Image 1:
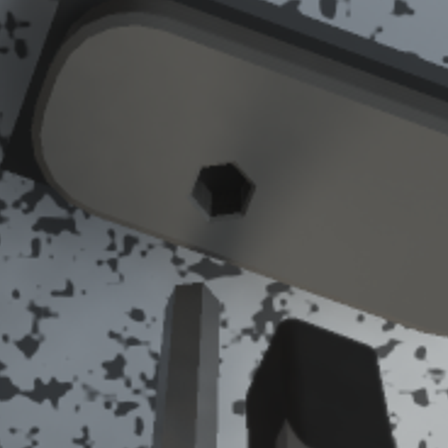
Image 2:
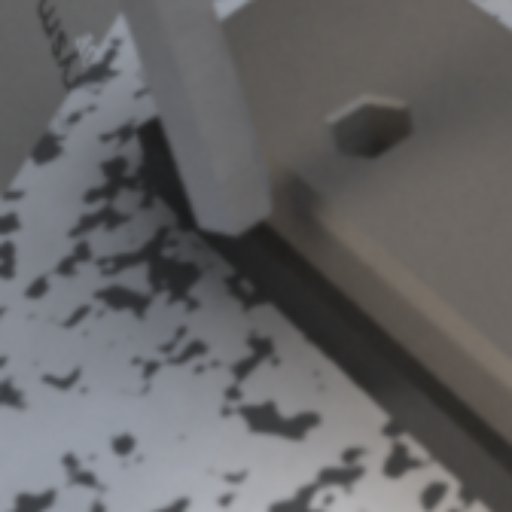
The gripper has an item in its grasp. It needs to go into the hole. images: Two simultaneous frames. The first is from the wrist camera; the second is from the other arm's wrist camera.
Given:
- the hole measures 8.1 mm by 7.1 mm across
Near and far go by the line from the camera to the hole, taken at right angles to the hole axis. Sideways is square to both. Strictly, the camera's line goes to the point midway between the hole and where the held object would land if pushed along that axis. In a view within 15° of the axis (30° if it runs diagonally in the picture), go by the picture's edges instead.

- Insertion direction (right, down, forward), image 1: [0.02, -0.26, 0.97]
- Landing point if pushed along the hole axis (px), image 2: [241, 223]
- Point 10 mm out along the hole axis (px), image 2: [350, 49]
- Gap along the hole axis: 2.0 mm
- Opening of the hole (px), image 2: [368, 126]
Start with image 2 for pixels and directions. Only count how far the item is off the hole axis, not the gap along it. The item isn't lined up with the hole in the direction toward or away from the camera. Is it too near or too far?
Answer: Too near
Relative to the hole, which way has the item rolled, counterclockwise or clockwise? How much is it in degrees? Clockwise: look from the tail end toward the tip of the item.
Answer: 2° clockwise
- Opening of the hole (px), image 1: [221, 191]
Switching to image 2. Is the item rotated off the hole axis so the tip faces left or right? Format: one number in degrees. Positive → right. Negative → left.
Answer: 1
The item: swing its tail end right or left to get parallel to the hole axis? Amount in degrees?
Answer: 1° right
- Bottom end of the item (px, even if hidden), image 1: [192, 303]
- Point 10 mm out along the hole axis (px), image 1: [219, 221]
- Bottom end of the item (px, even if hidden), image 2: [236, 208]
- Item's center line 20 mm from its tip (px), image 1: [187, 383]
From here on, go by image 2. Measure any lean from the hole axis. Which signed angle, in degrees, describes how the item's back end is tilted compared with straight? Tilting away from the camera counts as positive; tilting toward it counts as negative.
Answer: -2°
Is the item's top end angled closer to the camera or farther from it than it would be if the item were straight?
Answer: It's angled closer to the camera.
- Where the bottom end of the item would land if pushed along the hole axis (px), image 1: [193, 296]
